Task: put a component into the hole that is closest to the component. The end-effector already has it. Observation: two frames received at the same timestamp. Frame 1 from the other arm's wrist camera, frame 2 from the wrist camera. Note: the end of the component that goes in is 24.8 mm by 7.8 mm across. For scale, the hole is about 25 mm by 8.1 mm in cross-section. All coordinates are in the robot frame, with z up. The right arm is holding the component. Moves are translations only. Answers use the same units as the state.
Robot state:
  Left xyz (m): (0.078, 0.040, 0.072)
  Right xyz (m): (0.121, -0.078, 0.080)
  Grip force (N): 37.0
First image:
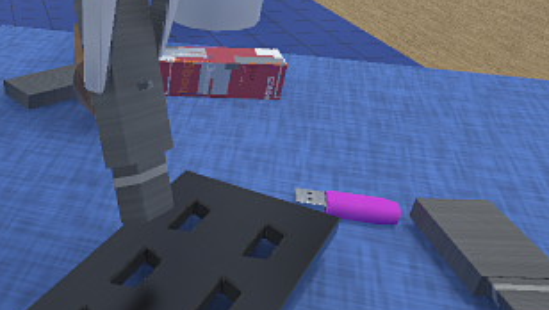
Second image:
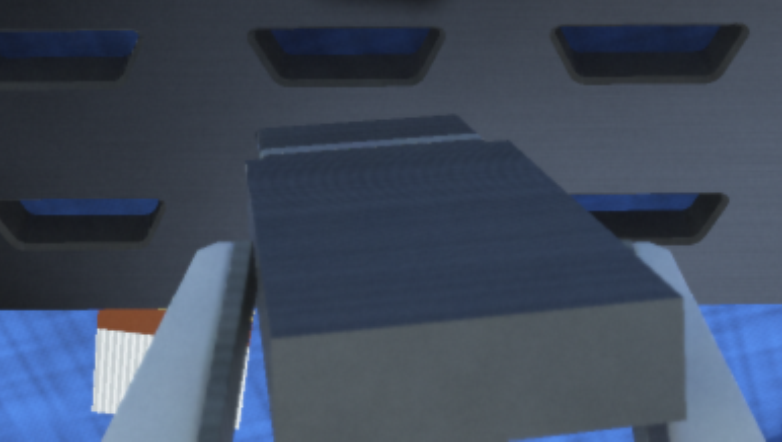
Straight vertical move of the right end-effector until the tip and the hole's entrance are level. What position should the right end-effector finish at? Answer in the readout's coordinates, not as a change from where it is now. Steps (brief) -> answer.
Now at (0.121, -0.078, 0.080)
Move by (0.000, 0.000, -0.020)
x: 0.121 + 0.000 = 0.121
y: -0.078 + 0.000 = -0.078
z: 0.080 - 0.020 = 0.060
Answer: (0.121, -0.078, 0.060)

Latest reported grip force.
37.0 N
